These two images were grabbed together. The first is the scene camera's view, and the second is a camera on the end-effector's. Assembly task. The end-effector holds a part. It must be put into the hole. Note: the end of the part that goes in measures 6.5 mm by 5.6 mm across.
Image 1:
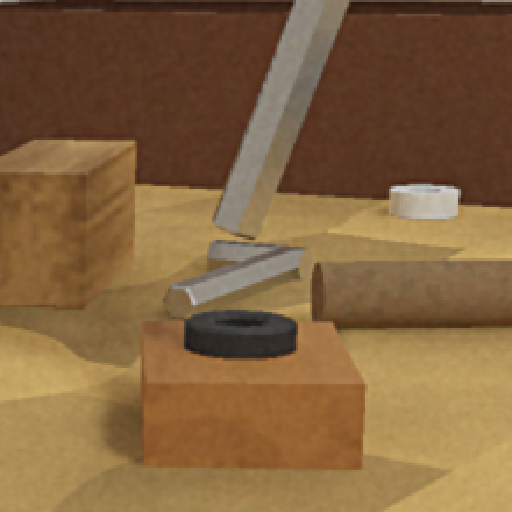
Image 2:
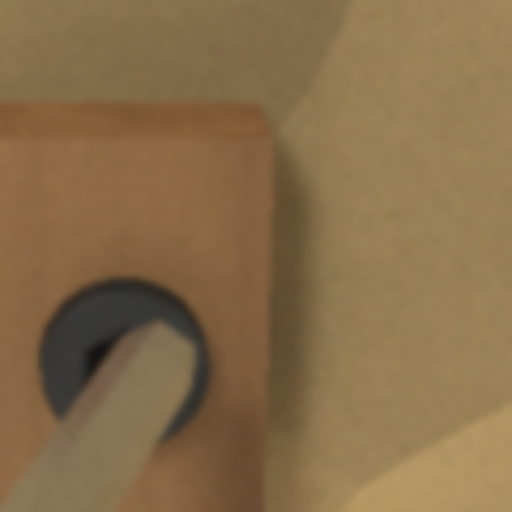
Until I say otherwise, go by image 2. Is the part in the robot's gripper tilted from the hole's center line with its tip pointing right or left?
right
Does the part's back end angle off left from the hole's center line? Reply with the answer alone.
yes
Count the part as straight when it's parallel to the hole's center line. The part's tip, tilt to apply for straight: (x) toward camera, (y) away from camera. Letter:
x
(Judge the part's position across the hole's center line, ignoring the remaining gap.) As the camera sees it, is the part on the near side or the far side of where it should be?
the near side
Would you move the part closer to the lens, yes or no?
No
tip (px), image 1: (233, 231)
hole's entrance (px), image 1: (240, 320)
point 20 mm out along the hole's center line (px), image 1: (246, 164)
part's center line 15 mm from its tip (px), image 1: (278, 115)
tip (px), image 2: (159, 357)
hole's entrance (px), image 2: (125, 373)
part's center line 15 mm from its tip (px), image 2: (107, 435)
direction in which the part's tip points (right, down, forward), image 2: [0.32, -0.18, 0.93]
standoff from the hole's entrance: 13 mm
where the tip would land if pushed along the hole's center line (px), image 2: (147, 296)
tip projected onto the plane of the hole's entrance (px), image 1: (230, 331)
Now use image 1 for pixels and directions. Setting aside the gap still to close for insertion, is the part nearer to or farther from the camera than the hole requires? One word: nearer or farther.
nearer
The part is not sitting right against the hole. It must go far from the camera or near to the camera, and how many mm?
Far from the camera, by 7 mm.
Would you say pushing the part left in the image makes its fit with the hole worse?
Yes
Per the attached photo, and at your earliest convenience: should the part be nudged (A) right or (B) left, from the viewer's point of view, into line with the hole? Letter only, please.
A
